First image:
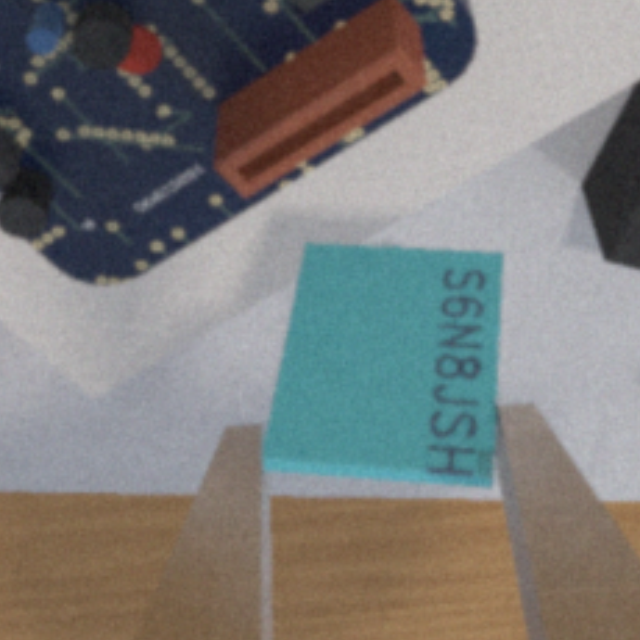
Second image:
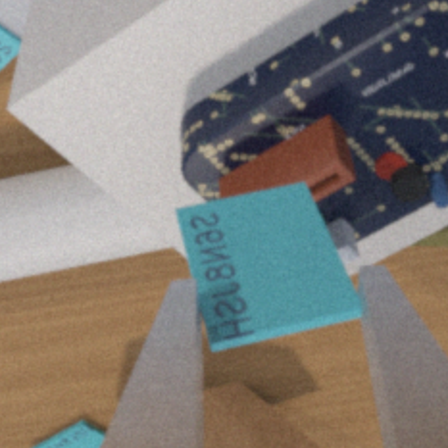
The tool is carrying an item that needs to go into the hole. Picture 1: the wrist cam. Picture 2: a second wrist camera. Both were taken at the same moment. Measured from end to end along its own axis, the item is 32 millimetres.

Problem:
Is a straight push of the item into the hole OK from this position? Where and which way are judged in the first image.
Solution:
Not yet. Swing the item's tail end 10 deg right and 5 deg closer to the camera, pivoting on its leading end. Roll it 33 deg counterclockwise, as seen from its tail end. Shift the item 9 mm left and 13 mm closer to the camera. Then slide it straight in.
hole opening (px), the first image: (319, 127)
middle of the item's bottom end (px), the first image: (403, 252)
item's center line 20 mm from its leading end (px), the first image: (387, 382)
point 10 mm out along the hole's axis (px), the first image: (321, 175)
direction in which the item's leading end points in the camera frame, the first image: [0.14, -0.62, 0.77]
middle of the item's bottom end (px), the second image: (240, 198)
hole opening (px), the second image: (288, 204)
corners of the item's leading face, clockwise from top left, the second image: (175, 207), (304, 181), (304, 190), (176, 216)
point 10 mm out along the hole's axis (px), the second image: (293, 242)
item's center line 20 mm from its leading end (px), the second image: (268, 275)
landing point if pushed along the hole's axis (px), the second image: (237, 162)
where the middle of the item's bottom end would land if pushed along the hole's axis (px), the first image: (398, 203)

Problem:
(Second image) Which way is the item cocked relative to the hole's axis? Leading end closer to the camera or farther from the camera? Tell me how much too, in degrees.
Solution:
5 deg farther
